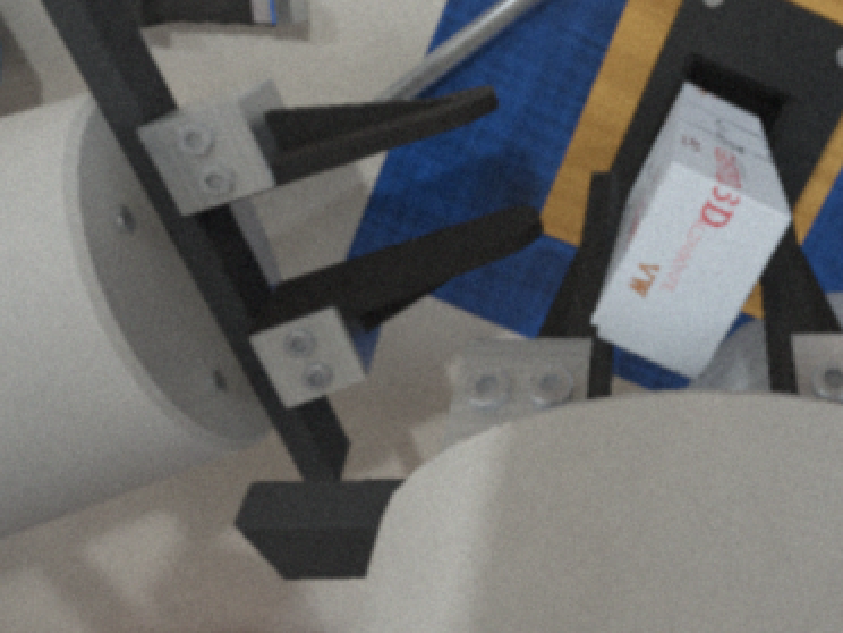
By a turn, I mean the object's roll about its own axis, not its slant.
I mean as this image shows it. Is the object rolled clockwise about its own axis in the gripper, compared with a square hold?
yes

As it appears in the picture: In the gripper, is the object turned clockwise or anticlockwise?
clockwise
